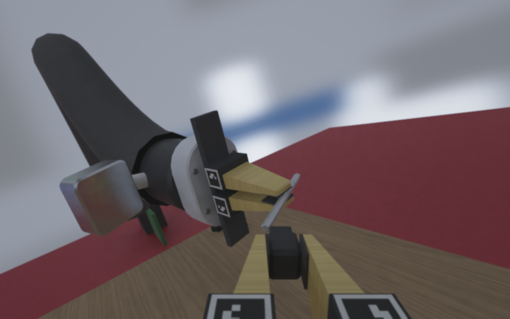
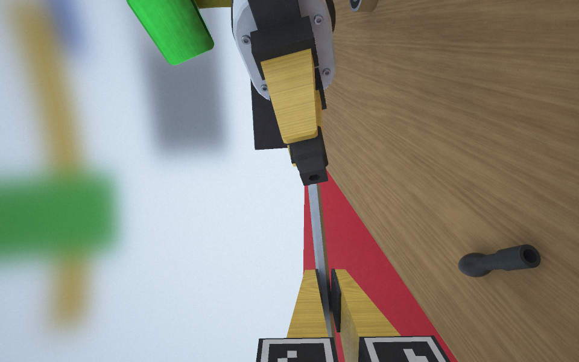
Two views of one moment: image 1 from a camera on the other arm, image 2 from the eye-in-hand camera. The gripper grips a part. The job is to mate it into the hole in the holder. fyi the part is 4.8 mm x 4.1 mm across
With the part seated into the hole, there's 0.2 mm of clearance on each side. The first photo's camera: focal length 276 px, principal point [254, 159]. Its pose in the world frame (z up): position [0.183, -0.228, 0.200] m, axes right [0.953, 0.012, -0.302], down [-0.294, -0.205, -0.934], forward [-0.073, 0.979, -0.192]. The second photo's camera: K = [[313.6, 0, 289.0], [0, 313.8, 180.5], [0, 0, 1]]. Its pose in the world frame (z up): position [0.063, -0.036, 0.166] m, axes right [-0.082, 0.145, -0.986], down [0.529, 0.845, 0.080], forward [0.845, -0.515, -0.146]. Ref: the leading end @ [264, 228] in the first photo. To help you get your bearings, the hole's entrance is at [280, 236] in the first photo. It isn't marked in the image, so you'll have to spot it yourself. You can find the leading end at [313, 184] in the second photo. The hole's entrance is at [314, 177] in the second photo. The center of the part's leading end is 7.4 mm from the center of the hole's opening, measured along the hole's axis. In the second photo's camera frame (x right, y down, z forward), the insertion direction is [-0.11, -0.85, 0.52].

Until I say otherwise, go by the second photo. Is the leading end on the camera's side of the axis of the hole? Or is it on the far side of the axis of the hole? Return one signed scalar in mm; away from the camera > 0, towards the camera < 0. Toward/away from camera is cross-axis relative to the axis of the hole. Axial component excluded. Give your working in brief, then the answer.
The second photo: leading end at [313, 184], hole at [314, 177]
The first photo: leading end at [264, 228], hole at [280, 236]
Let g be the gap along the axis, d the offset away from the second photo's camera, and s the offset to the right in the second photo
s ≈ -0.6 mm
In the second photo it looks 2.7 mm out along the axis: 0.85 g + 0.52 d = 2.7
In the first photo it looks -6.9 mm across the axis (right is positive): 0.99 d - 0.1 s = -6.9
Solving: g = 7.5 mm, d = -7.0 mm
So: -7.0
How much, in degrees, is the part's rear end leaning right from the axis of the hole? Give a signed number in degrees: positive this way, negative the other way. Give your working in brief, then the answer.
Leading end at [313, 184]
50 mm back along its center line: [327, 318]
If it were straight, that would be at [337, 321]
The difference has a component of 10.4 px left
At about 2.95 px/mm, that's 10.4 / 2.95 = 3.5 mm
Its rear end leans asin(3.5 / 50) = 4° that way, so its leading end points right
So: -4
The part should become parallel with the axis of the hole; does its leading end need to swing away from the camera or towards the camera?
away
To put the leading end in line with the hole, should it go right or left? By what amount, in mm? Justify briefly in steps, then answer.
Leading end at [313, 184], hole at [314, 177]
Gap along the axis ≈ 7.4 mm
Pushed straight in, it lands at [311, 169]
Its miss has a component of 1.6 px left
Scale that way ≈ 2.41 px/mm
Offset = 1.6 / 2.41 = 0.7 mm
So: right, 0.7 mm
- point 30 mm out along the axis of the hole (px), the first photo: [275, 210]
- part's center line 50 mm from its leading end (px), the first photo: [289, 188]
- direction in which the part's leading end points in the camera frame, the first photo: [-0.36, 0.32, -0.88]
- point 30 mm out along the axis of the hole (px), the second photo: [326, 244]
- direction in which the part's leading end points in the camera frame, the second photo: [-0.08, -0.98, 0.16]
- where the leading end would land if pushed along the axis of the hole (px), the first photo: [265, 236]
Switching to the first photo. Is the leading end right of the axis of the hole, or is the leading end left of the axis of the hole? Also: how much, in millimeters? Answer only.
left, 7.0 mm
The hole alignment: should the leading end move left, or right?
right
